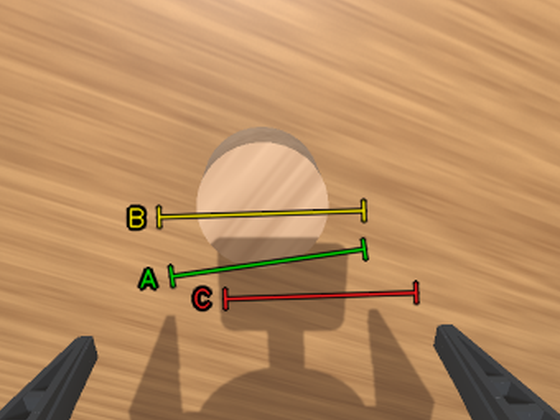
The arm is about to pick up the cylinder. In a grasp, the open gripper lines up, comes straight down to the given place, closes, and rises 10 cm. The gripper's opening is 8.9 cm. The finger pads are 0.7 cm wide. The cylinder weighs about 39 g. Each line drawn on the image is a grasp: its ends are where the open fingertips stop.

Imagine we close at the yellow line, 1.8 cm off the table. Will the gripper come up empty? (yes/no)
no
